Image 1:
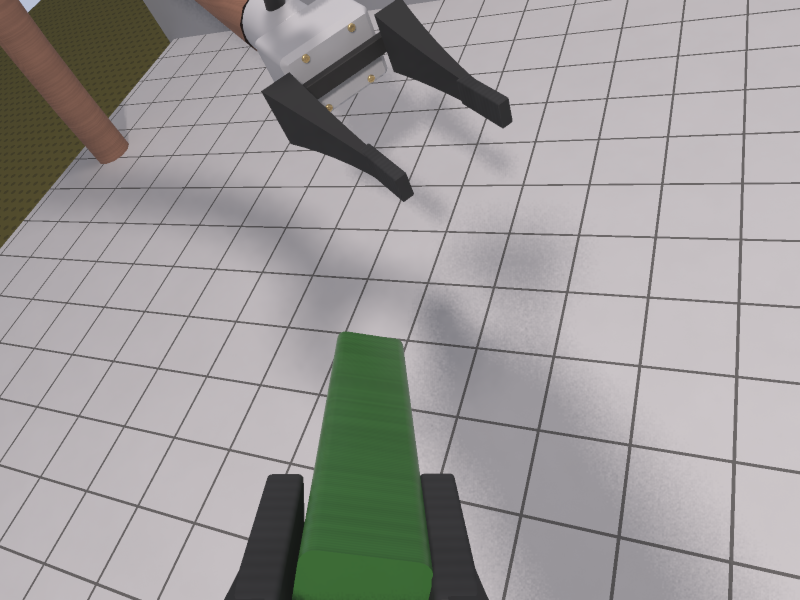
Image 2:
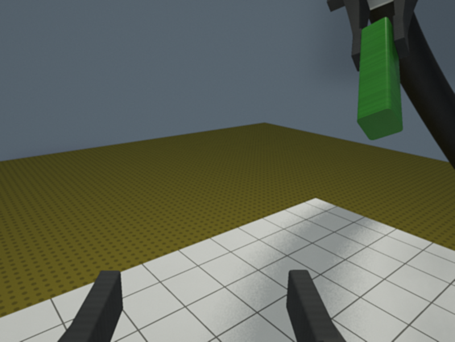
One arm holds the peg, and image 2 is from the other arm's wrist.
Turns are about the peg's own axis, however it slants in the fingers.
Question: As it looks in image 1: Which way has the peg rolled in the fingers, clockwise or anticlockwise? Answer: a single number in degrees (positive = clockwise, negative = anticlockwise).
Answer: +9
